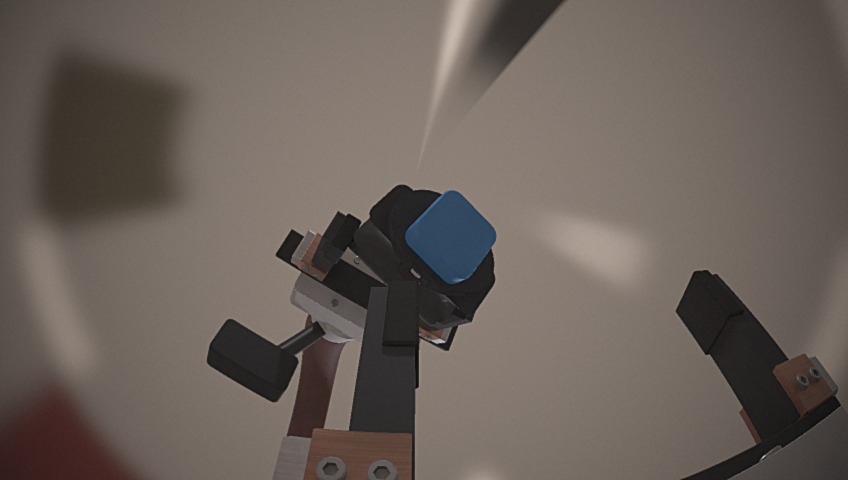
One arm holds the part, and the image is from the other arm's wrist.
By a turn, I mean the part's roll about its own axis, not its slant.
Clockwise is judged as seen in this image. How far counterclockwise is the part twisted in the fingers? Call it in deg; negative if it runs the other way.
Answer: -15.4
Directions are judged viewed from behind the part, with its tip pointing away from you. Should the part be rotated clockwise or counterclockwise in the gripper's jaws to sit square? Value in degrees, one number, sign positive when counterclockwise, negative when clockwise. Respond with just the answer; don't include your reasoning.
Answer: -15.4
